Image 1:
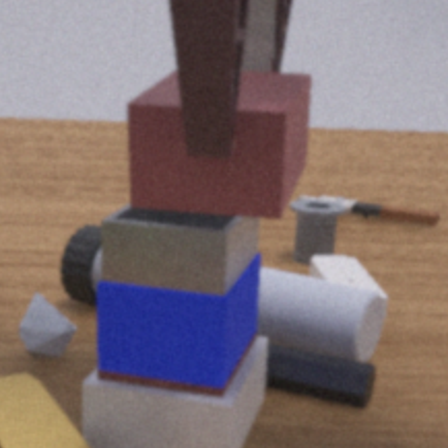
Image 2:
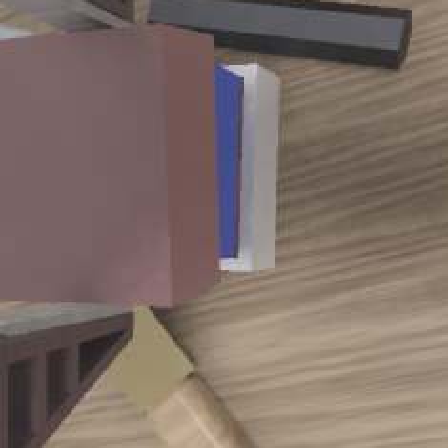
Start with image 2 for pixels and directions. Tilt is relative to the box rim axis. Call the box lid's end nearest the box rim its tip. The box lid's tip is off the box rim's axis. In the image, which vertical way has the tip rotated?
Up
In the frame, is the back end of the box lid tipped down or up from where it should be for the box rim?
down
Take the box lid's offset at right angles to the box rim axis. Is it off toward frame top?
No
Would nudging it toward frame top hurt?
No
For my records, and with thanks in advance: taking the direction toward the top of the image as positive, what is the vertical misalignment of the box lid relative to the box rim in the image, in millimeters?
-1 mm
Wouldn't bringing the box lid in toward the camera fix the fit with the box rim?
No
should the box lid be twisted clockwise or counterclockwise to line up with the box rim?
clockwise
